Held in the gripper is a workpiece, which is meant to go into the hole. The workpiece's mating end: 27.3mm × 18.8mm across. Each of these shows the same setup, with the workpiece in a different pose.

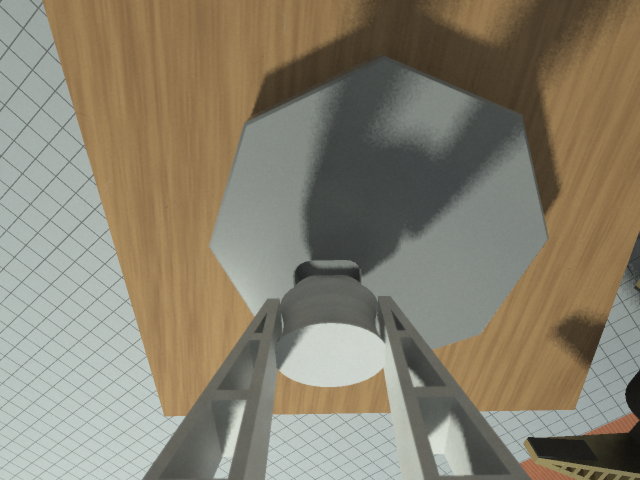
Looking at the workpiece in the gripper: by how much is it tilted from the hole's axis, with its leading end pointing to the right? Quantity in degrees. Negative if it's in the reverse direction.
0

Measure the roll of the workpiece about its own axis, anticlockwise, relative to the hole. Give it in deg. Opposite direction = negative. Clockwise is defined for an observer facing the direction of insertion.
0

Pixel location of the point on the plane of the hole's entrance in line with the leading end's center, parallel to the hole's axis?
(328, 281)

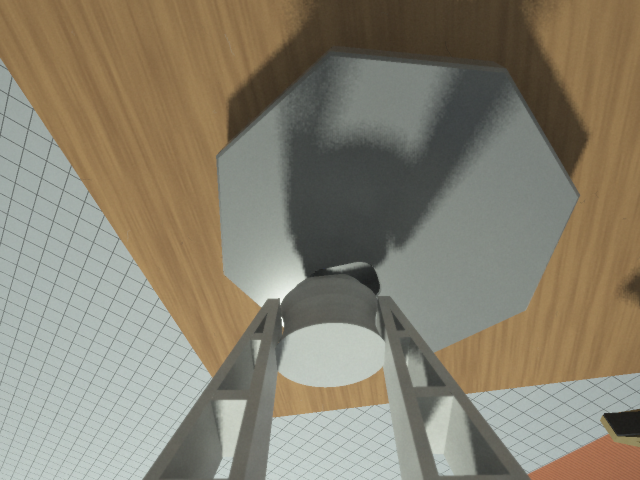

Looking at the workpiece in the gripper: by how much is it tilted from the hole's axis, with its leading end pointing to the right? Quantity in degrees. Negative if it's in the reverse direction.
-5

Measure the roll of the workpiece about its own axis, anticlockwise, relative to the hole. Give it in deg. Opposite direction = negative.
-11

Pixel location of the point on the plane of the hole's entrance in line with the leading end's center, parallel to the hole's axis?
(329, 284)

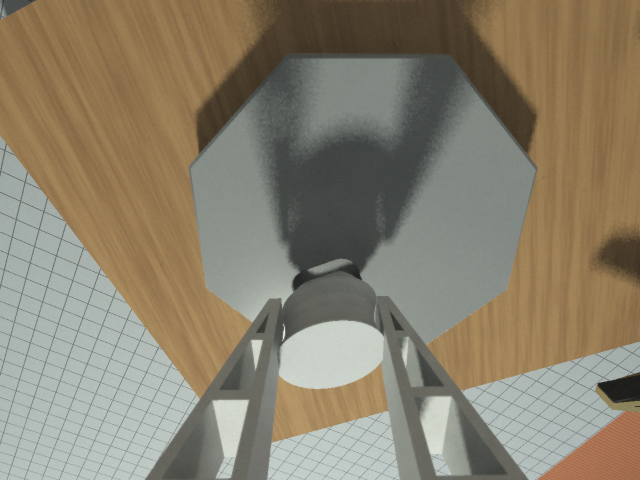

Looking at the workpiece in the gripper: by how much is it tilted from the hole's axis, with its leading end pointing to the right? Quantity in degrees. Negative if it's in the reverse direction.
0

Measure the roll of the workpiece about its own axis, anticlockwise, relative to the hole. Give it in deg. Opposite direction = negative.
0

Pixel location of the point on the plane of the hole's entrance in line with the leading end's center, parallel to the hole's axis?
(327, 284)

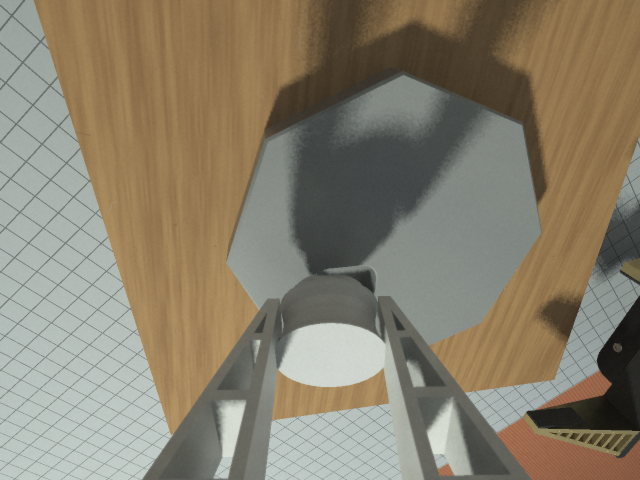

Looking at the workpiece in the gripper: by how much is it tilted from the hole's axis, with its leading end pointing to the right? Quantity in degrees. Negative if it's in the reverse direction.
8

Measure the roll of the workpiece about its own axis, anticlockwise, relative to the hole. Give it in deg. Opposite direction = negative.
0

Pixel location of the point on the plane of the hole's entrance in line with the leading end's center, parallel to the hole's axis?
(324, 278)

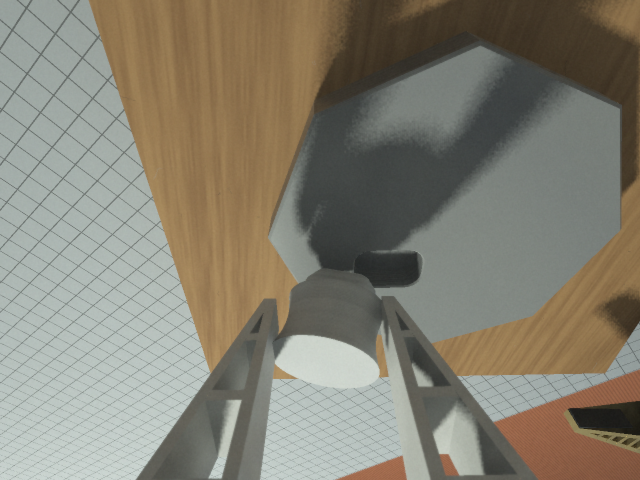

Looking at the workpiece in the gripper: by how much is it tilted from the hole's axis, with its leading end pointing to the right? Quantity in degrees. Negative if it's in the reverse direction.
12

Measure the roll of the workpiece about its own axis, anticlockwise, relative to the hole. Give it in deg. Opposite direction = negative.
-3

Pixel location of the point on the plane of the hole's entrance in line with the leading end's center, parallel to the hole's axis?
(340, 271)

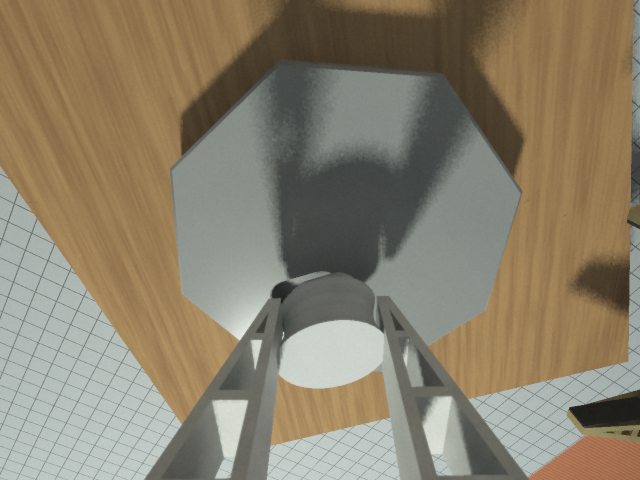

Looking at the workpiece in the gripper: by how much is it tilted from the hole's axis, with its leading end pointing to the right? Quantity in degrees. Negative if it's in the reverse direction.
-1

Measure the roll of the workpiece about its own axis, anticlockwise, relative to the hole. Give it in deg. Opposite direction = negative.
-1

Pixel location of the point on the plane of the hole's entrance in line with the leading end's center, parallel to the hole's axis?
(325, 291)

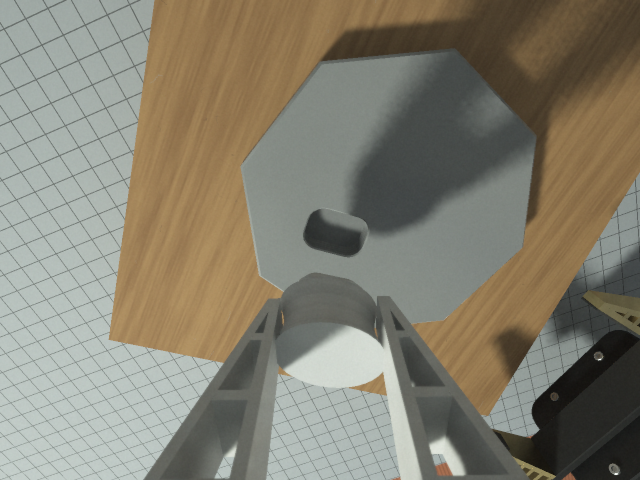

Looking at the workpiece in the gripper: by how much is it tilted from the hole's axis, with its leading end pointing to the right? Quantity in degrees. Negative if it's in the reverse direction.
4

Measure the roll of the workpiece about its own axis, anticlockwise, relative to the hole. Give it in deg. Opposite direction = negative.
4

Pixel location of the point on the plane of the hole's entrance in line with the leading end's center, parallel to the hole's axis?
(323, 261)

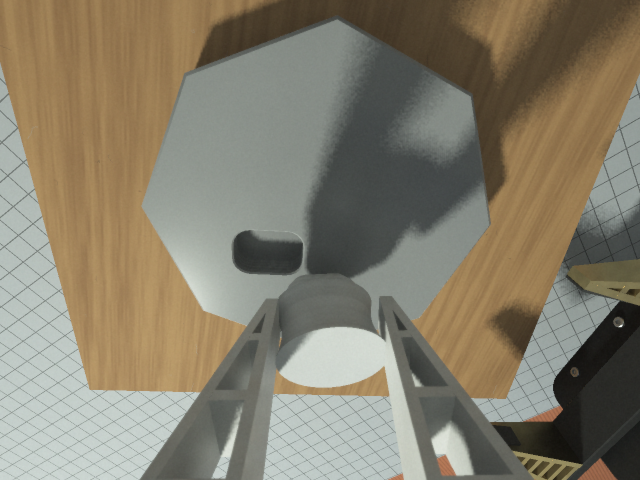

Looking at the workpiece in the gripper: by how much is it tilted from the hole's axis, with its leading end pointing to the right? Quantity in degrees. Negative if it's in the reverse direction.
-5

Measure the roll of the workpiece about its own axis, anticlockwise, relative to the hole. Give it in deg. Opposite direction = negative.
3

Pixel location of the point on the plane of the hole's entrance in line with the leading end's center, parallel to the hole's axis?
(319, 278)
